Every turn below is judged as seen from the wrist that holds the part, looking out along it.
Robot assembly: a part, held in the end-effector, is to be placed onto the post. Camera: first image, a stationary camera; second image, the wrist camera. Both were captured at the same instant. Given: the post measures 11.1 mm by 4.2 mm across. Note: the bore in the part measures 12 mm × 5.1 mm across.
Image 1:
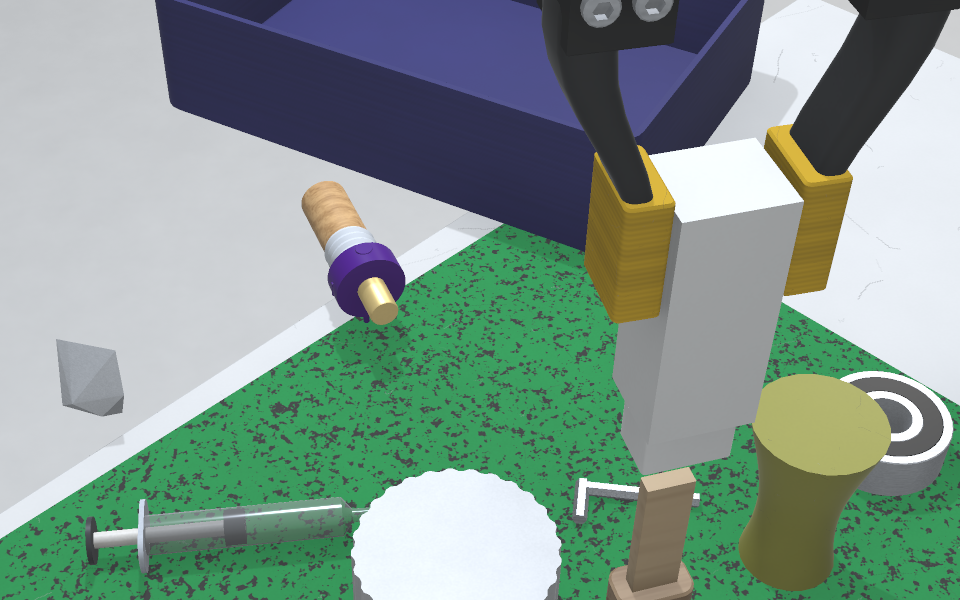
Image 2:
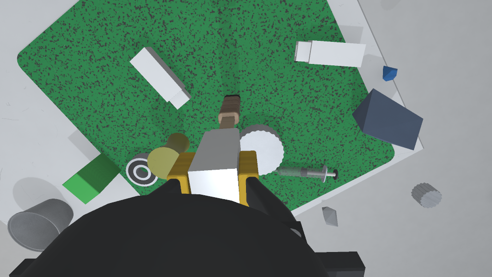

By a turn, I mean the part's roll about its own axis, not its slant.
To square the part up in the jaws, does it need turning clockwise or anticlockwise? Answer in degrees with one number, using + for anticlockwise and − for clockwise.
-2
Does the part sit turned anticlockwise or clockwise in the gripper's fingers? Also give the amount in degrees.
anticlockwise, 2 degrees
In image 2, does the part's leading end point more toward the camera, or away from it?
away
